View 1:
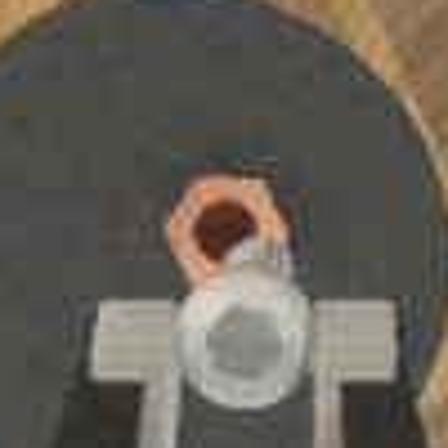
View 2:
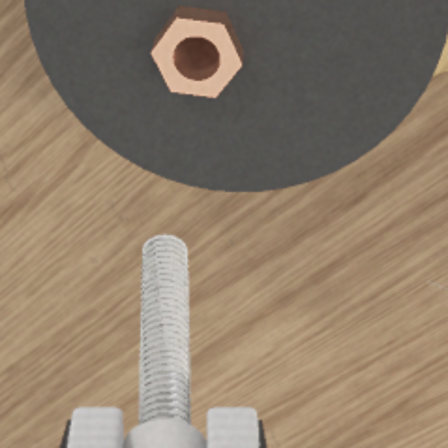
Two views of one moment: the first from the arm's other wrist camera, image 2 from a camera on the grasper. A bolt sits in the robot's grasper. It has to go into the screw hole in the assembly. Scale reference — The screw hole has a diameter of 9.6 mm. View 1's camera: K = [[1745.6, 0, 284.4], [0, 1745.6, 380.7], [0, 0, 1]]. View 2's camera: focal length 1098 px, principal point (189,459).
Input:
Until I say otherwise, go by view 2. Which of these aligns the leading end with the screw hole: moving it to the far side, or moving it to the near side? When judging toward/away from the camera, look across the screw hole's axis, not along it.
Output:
Near side

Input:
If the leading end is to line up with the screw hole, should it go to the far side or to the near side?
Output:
Near side

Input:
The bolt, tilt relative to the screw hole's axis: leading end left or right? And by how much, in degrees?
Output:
Left, 7.3°

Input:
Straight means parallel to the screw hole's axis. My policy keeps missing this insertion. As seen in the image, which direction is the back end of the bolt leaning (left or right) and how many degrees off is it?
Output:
Right, 7.3 degrees

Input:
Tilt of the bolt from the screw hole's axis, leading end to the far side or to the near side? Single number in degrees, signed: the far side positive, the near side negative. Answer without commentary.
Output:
-2.1
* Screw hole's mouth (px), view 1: (225,232)
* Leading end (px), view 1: (259,270)
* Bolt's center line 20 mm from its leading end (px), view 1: (253,295)
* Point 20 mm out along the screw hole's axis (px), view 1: (236,257)
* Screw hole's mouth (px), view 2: (196,58)
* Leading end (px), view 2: (164,251)
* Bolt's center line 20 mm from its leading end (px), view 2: (164,337)
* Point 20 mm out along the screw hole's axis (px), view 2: (185,115)
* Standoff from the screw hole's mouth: 53.9 mm
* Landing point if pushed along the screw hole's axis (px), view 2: (197,80)
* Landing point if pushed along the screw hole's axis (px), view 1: (224,199)
